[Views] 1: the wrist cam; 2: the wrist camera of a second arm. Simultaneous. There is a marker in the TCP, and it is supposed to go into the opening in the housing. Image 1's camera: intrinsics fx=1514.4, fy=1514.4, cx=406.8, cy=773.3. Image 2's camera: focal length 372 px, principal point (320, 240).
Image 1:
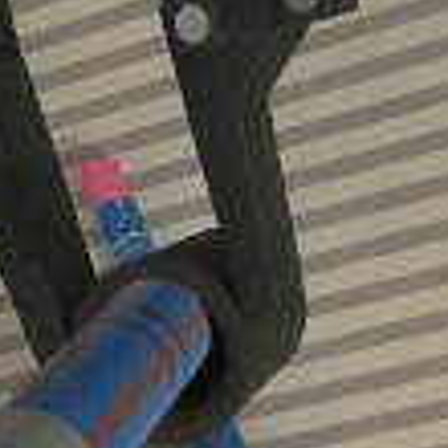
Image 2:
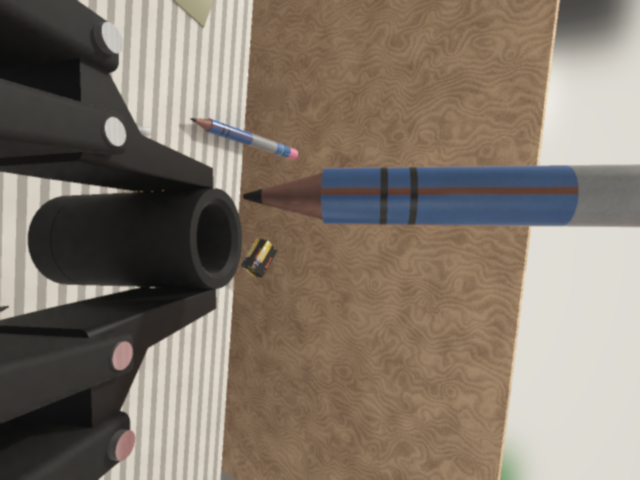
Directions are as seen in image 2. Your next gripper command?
Swing the marker's tail end 6.4° toward the camera, pivoting on its leading end. Shift the marker 10.5 mm down in the image and 7.7 mm away from the camera. Then push it straight in.
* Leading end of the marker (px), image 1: (193, 292)
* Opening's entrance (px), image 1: (161, 354)
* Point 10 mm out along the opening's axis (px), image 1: (144, 366)
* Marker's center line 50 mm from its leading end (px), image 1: (92, 406)
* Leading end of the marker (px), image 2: (243, 196)
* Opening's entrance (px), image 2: (219, 238)
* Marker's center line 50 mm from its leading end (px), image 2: (459, 196)
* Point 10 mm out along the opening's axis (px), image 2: (253, 238)
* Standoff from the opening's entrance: 11.5 mm
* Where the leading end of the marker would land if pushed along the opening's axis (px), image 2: (201, 198)
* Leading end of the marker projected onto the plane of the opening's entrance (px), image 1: (211, 282)
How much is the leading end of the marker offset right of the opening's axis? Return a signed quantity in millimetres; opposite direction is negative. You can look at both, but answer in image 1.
+8.0
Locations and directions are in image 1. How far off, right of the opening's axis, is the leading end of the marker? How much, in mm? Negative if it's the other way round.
+8.0
